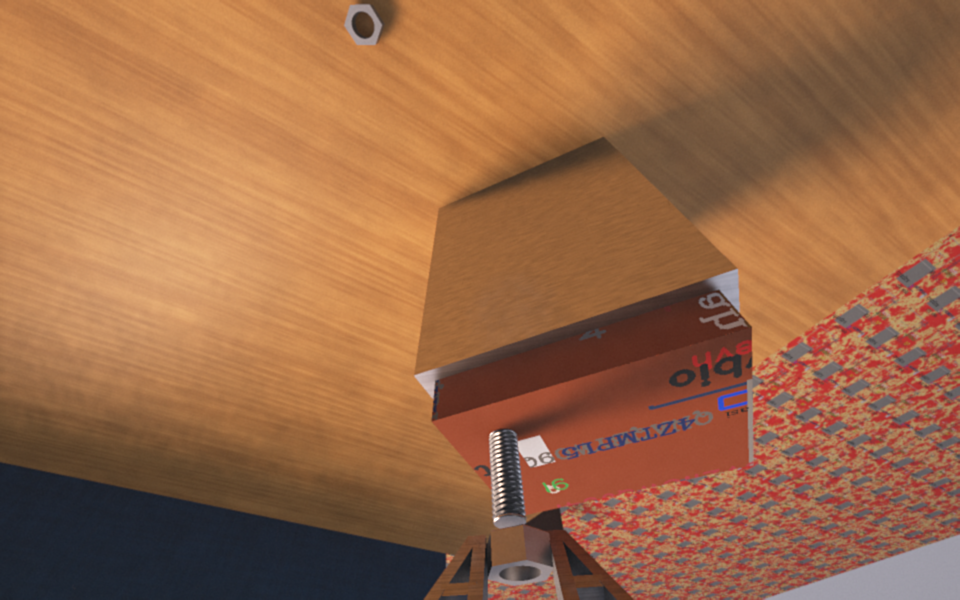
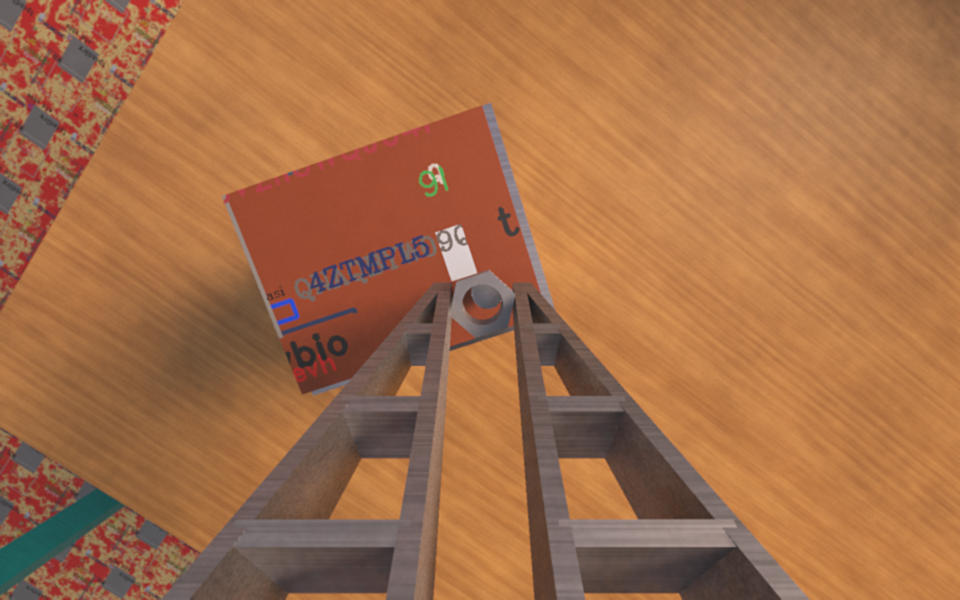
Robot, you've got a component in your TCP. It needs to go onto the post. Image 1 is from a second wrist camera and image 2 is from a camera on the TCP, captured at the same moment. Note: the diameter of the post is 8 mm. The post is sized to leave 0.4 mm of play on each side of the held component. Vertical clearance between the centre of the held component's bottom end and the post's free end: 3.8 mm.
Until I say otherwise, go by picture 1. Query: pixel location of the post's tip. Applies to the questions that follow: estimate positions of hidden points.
(509, 523)
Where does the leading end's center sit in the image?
(517, 538)
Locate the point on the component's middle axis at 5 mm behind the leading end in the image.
(519, 563)
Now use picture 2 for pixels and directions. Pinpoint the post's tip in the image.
(487, 293)
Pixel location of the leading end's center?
(482, 300)
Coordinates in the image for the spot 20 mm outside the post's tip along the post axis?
(489, 304)
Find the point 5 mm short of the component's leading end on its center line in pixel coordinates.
(482, 303)
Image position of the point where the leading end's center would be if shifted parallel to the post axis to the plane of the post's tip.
(482, 298)
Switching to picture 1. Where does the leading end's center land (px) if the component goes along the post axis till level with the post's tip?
(515, 520)
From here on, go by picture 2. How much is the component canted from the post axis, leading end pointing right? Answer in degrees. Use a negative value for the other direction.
-0.1
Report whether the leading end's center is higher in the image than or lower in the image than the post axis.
Lower
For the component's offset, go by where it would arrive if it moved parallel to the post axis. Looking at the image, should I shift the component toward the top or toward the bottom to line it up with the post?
Shift it toward the top of the image.
